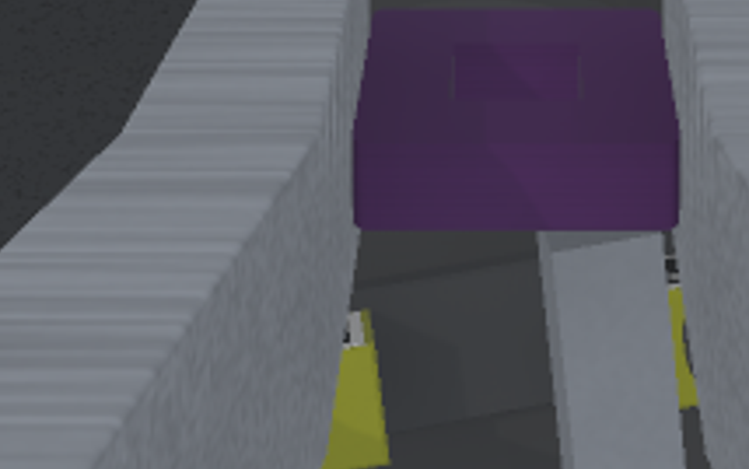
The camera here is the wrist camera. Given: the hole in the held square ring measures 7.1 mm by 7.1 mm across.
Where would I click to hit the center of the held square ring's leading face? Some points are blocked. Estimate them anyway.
[516, 156]

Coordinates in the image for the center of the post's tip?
[596, 215]

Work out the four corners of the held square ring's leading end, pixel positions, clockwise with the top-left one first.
[374, 88], [657, 88], [680, 234], [351, 234]

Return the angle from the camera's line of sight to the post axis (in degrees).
62 degrees

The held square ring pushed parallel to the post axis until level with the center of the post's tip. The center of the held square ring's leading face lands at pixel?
[529, 281]

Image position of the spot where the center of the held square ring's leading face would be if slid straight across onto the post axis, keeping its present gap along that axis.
[583, 96]

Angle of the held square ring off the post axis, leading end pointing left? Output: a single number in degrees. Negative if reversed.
+6

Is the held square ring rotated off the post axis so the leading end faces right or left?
Left

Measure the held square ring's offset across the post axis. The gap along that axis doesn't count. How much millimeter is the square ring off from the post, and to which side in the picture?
4 mm to the left

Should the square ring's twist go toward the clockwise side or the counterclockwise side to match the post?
counterclockwise

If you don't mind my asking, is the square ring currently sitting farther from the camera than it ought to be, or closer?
closer

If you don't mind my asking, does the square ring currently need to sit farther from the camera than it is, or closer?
farther
